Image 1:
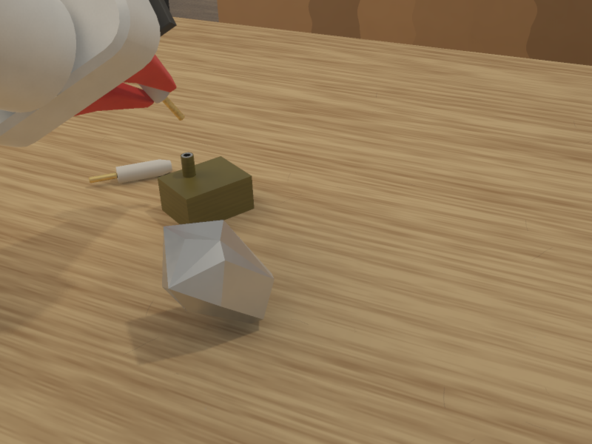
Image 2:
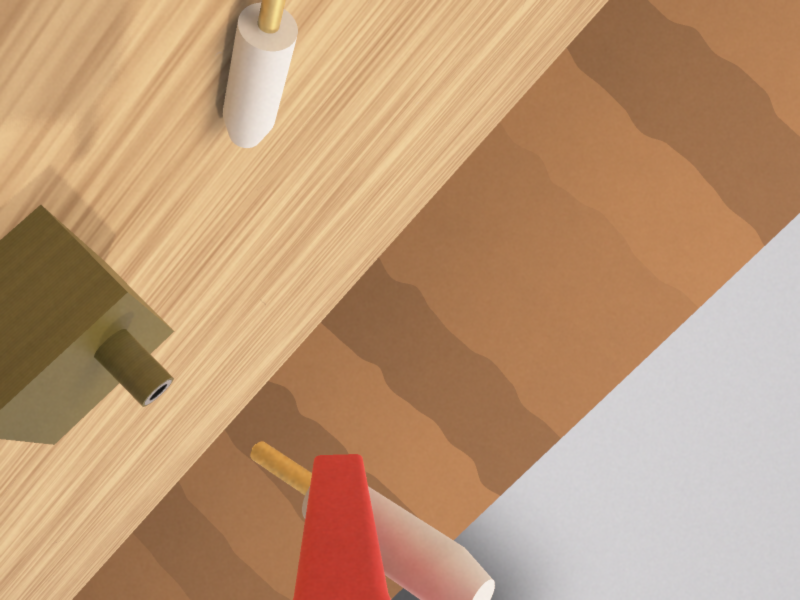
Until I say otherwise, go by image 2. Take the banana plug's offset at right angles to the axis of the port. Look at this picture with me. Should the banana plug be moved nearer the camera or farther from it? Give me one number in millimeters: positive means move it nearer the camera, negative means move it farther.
+2.3 mm
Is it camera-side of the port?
No.
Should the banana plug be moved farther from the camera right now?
No
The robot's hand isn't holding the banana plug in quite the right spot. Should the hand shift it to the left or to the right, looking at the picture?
It should shift it to the left.
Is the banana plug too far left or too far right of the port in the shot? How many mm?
Right, 5.5 mm
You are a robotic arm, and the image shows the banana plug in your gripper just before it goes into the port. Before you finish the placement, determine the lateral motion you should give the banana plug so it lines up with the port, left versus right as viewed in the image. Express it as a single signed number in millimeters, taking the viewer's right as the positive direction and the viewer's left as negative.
-5.5 mm
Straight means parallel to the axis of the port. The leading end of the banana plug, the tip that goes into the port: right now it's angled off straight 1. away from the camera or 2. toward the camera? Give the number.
1
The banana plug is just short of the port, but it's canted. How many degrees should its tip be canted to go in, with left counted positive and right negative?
-9°
